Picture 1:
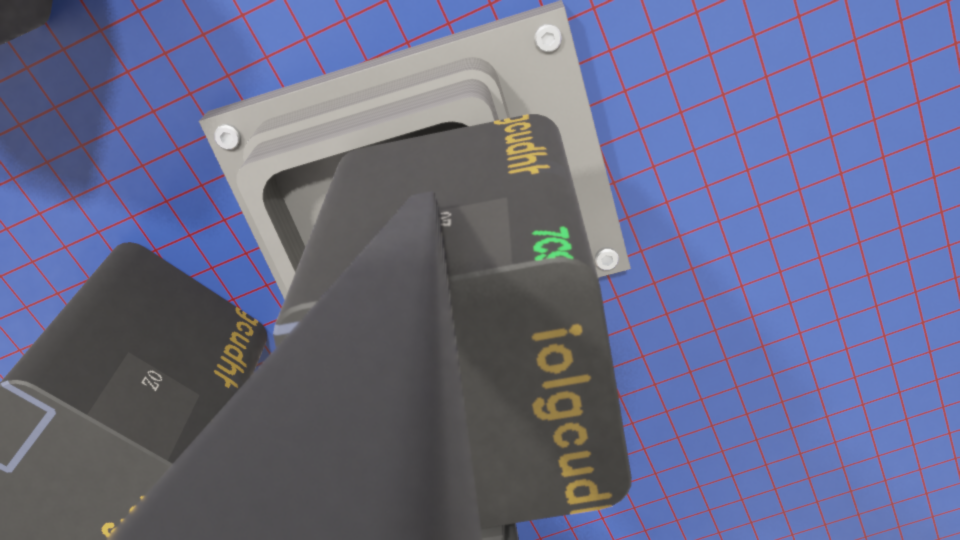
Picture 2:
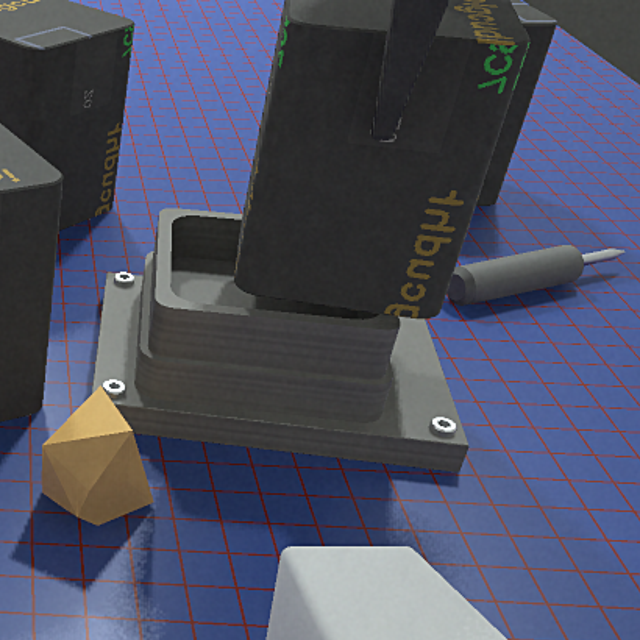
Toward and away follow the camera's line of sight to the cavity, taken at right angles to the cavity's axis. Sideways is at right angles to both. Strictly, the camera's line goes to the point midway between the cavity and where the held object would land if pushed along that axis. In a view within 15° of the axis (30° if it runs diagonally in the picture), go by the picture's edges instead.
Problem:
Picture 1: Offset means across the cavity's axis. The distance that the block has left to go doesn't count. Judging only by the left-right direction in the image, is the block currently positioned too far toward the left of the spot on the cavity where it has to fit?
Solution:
No
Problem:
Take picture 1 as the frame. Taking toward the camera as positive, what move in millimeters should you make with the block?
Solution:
-6.6 mm
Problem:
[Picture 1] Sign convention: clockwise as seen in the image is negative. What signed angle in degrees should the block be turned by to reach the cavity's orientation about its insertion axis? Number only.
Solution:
5.2
